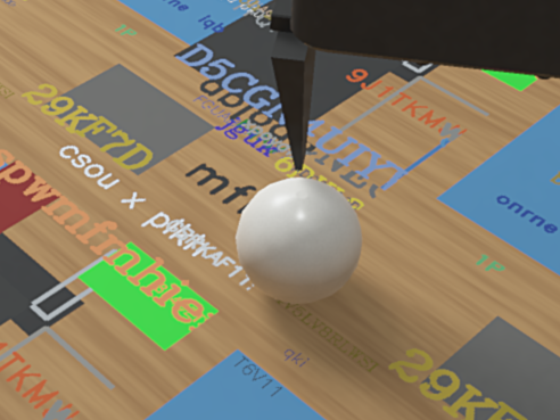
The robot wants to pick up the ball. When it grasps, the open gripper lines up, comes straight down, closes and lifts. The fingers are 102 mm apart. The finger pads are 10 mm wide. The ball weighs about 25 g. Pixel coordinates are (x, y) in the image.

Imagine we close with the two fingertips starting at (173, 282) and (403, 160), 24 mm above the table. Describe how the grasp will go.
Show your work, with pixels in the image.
Way in: clear.
The fingers overlap it by 19 mm from their tips.
Width at the pads: 40 mm
Once gripped, the pads press on it about 15° from head-on.
Weight: about 25 g
Center of mass: (298, 240), 7 mm horizontally from the middle of where it's gripped
The pads can hold that.
Answer: It's held firmly, and lifts cleanly.
